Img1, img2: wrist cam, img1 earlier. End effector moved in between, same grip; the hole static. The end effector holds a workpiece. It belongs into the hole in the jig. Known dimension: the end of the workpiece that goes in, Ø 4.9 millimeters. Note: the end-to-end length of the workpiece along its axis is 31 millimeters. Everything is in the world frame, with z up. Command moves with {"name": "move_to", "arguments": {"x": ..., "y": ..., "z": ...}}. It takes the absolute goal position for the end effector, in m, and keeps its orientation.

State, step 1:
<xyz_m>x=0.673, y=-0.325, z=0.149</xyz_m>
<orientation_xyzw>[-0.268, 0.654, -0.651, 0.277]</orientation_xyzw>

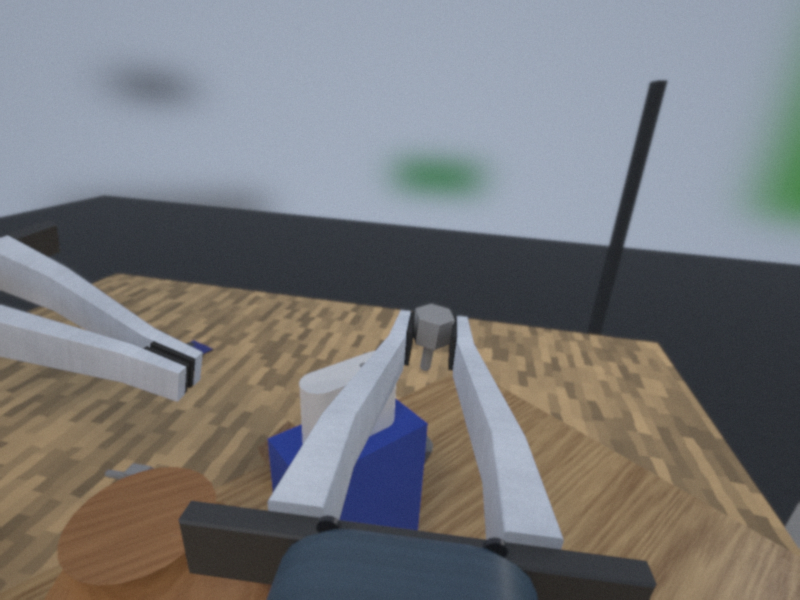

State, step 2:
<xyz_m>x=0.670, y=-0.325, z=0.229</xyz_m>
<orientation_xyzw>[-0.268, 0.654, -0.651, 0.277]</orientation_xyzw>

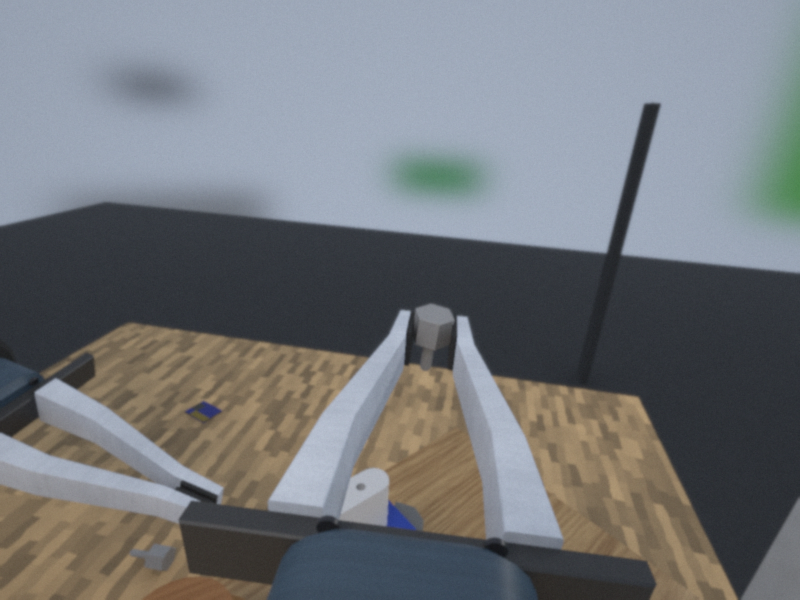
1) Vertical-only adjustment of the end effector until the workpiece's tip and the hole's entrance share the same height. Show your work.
Now at x=0.670, y=-0.325, z=0.229
Move by x=0.000, y=0.000, z=-0.082
x: 0.670 + 0.000 = 0.670
y: -0.325 + 0.000 = -0.325
z: 0.229 - 0.082 = 0.147
Answer: {"name": "move_to", "arguments": {"x": 0.670, "y": -0.325, "z": 0.147}}
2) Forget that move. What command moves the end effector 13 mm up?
{"name": "move_to", "arguments": {"x": 0.670, "y": -0.325, "z": 0.242}}
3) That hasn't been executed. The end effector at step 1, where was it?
x=0.673, y=-0.325, z=0.149
